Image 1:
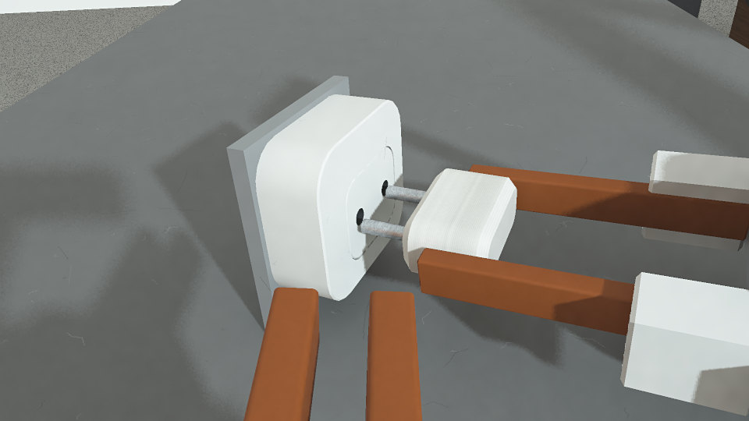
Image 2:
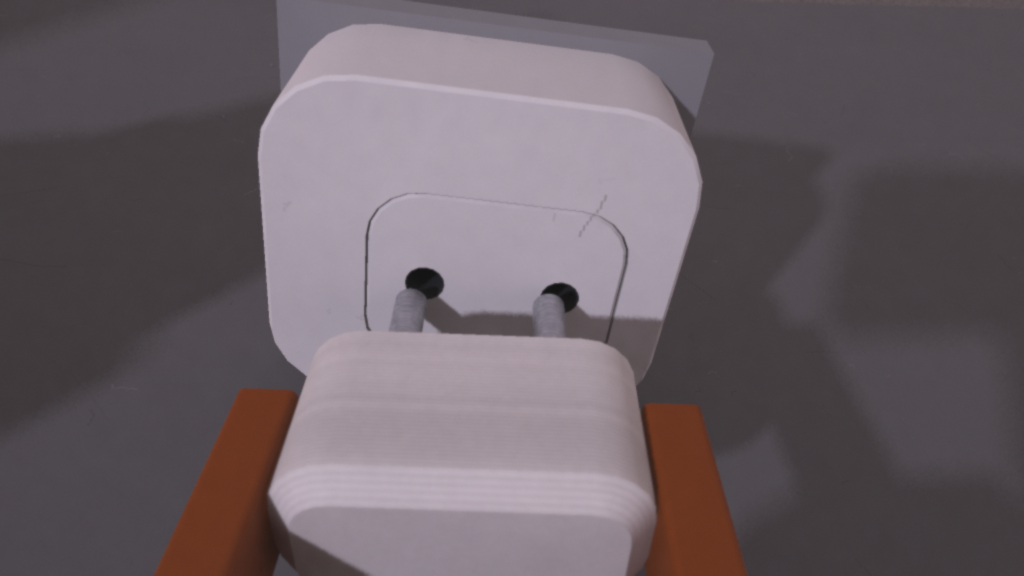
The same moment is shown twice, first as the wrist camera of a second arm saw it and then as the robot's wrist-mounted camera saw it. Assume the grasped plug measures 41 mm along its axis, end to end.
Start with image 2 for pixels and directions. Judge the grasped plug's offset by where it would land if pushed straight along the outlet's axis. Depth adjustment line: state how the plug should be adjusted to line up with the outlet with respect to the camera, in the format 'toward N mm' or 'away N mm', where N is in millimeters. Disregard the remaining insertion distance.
toward 0.9 mm
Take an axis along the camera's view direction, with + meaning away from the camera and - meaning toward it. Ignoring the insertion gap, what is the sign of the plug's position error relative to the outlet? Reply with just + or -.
+
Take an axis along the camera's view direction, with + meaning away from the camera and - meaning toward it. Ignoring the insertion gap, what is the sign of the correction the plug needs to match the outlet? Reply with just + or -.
-
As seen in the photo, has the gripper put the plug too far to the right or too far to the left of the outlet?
It has put it too far to the left.
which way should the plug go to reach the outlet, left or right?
right
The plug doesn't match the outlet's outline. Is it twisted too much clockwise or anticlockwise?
anticlockwise
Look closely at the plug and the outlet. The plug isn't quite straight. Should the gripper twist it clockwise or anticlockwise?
clockwise
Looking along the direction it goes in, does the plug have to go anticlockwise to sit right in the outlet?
No
